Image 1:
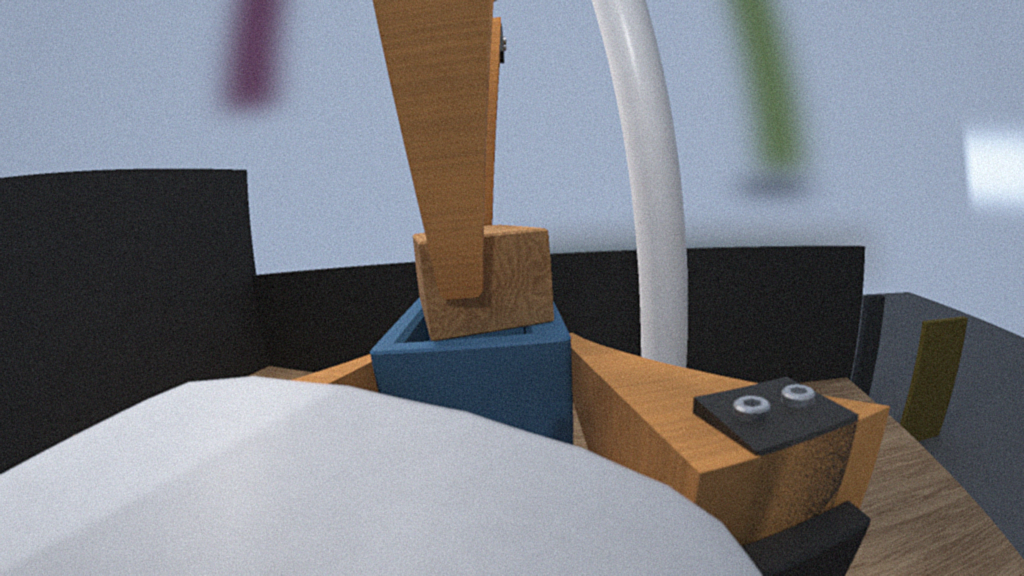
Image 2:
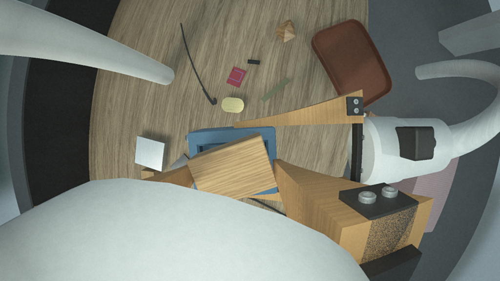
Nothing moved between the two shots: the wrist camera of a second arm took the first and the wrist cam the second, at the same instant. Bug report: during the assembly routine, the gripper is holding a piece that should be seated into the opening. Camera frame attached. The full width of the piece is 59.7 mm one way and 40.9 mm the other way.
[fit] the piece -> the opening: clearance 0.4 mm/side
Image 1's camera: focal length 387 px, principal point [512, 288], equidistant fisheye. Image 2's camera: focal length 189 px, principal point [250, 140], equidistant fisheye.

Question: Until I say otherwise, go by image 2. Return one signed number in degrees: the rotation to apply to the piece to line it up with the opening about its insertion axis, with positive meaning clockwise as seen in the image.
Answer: 15.7
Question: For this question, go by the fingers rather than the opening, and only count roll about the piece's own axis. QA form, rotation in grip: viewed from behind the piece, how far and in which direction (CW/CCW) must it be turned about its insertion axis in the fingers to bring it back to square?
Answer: 15.7° CW
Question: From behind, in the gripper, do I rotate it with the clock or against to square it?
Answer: with
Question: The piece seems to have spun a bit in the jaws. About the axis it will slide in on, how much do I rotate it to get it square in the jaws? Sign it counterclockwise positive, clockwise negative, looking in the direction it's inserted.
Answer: -15.7°
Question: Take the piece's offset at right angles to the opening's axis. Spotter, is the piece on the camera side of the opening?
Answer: Yes
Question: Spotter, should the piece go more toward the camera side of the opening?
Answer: No
